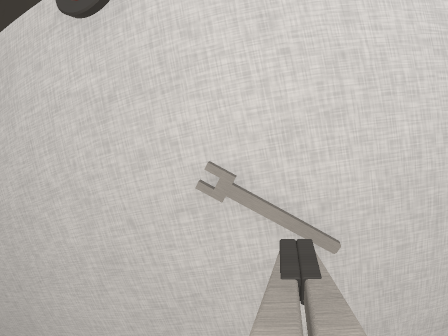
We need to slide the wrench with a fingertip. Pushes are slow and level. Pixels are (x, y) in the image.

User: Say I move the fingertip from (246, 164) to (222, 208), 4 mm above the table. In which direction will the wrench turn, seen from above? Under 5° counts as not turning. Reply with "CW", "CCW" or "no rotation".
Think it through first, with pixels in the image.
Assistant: In the image, it goes mostly down.
The center of mass is at (266, 209).
The push's line passes left of the center of mass.
Pushing down, left of the center of mass, turns it counterclockwise.
Answer: CCW
